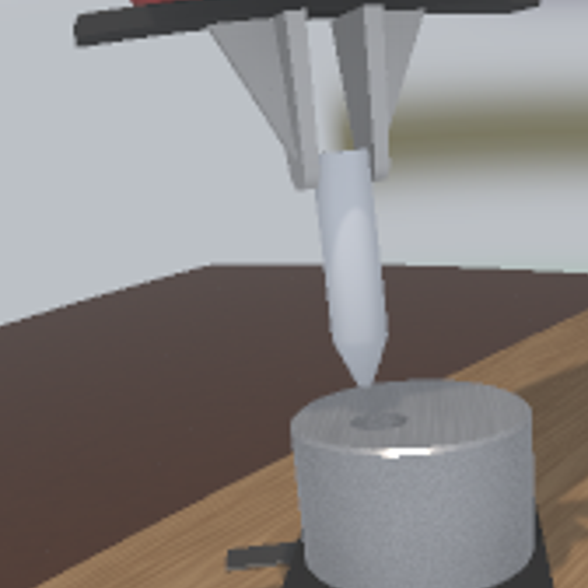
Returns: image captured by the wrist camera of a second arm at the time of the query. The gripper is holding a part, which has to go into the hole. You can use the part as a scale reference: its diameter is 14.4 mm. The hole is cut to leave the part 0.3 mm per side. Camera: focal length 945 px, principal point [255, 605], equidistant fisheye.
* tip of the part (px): [365, 385]
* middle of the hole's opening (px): [379, 421]
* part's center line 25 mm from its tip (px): [355, 291]
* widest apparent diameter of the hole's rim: 58 px
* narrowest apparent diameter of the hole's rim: 17 px
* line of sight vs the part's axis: 75 deg
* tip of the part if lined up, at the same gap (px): [376, 393]
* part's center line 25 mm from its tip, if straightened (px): [356, 291]
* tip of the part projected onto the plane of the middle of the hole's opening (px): [367, 412]
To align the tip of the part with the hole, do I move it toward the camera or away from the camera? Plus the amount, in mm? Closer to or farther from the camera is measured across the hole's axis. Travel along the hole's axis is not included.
Unclear from this view: somewhere between 18.0 mm toward and 5.0 mm toward. A closer look or another angle would help.
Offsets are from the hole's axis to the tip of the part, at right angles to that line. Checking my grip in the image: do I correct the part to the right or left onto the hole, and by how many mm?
Right, 2.8 mm
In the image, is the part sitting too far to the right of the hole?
No
